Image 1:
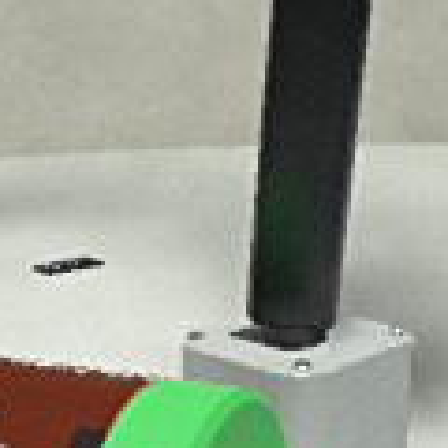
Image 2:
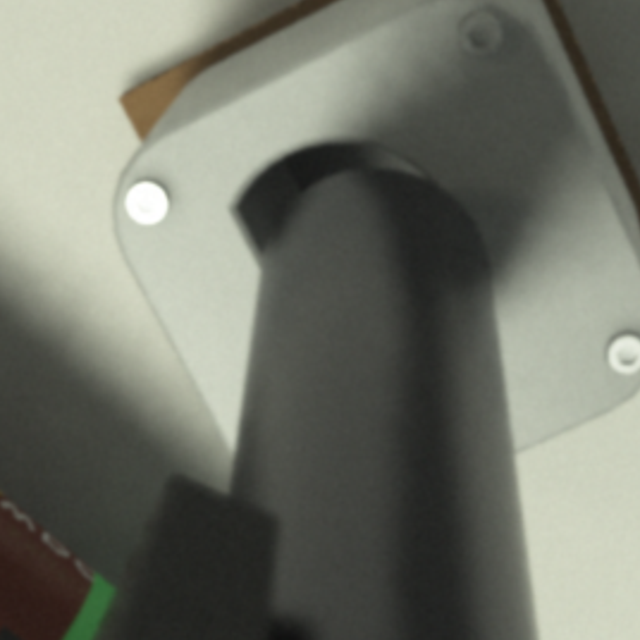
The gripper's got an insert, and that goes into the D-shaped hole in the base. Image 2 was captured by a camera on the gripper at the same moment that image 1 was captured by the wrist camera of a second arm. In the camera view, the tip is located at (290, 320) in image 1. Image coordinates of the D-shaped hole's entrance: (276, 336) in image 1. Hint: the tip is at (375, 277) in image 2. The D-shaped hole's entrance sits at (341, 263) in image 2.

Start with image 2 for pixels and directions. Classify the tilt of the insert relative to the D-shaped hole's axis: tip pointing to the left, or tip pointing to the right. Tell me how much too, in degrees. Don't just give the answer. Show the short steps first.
Tip at (375, 277)
50 mm back along its center line: (374, 484)
If it were straight, that would be at (345, 429)
The difference has a component of 28.5 px to the right
At about 12.21 px/mm, that's 28.5 / 12.21 = 2.3 mm
Its tail end leans asin(2.3 / 50) = 3° that way, so its tip points to the left
So: 3 deg left
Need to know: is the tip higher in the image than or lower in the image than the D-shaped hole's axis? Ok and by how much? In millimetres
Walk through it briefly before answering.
Tip at (375, 277), D-shaped hole at (341, 263)
Gap along the axis ≈ 4.0 mm
Pushed straight in, it lands at (377, 267)
Its miss has a component of 4.0 px toward the bottom of the picture
Scale that way ≈ 9.51 px/mm
Offset = 4.0 / 9.51 = 0.4 mm
So: 0.4 mm lower
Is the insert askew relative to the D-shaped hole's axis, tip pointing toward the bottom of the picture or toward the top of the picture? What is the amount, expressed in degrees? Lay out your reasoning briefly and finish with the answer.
Tip at (375, 277)
50 mm back along its center line: (374, 484)
If it were straight, that would be at (345, 429)
The difference has a component of 55.6 px toward the bottom of the picture
At about 11.65 px/mm, that's 55.6 / 11.65 = 4.8 mm
Its tail end leans asin(4.8 / 50) = 6° that way, so its tip points toward the top of the picture
So: 6 deg up
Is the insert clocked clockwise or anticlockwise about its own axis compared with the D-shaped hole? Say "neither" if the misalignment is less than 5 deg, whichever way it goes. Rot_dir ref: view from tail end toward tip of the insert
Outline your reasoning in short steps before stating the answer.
Across its tip, its midline runs from (282, 234) to (467, 319)
Matched to the D-shaped hole, that would run from (328, 187) to (420, 363)
So it's rolled about 38° anticlockwise
So: Anticlockwise
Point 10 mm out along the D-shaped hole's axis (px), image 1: (276, 298)
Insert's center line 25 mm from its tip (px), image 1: (299, 226)
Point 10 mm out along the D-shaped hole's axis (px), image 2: (335, 287)
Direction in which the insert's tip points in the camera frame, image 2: [0.00, -0.51, 0.86]
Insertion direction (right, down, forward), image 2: [0.05, -0.42, 0.91]
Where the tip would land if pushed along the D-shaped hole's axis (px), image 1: (290, 335)
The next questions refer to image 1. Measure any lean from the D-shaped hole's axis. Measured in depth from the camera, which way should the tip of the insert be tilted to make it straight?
Toward the camera
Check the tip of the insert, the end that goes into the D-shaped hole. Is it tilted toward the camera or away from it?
Away from it
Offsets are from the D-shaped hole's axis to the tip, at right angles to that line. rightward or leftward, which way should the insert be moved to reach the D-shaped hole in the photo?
leftward
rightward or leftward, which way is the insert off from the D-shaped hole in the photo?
rightward
